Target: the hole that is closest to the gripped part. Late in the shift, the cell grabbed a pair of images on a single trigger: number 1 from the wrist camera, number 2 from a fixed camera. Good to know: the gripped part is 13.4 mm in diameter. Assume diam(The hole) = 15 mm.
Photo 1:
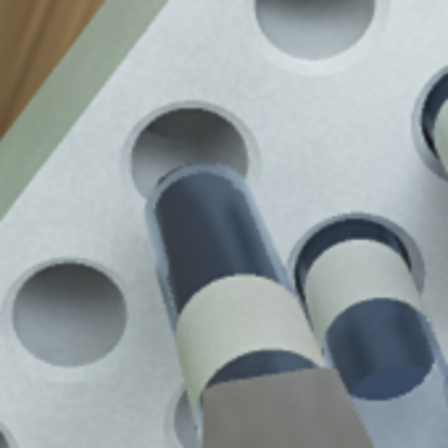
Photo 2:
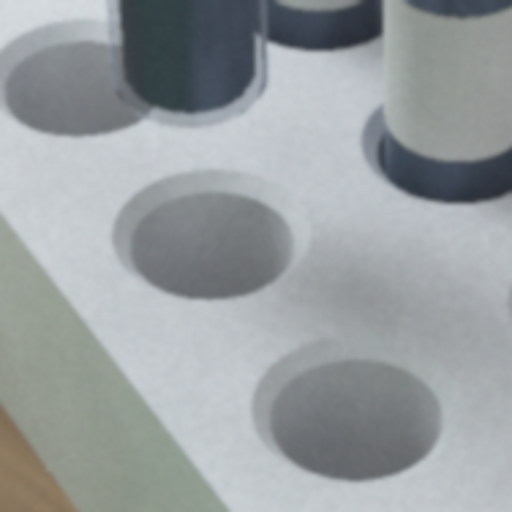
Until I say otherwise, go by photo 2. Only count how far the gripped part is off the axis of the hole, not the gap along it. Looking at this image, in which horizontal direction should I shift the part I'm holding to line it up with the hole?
To the right.

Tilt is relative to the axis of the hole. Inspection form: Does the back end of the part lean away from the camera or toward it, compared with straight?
The back end leans 3° away from the camera.

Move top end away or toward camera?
toward
